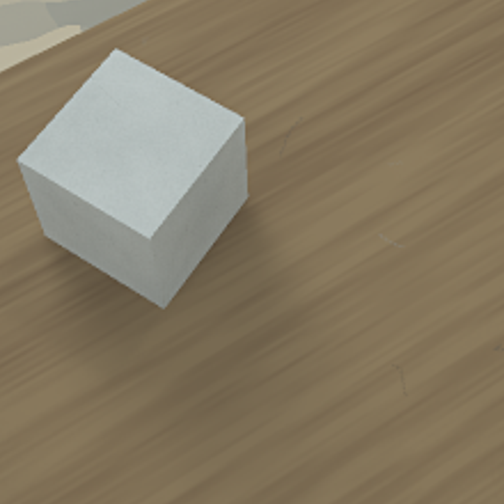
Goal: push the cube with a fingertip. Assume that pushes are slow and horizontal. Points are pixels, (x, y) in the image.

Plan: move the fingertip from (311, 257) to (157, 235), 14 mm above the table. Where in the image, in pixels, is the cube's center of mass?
(140, 179)

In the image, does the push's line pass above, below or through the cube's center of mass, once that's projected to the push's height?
Below it

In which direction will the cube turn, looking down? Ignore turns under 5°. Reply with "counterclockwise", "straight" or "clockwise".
clockwise
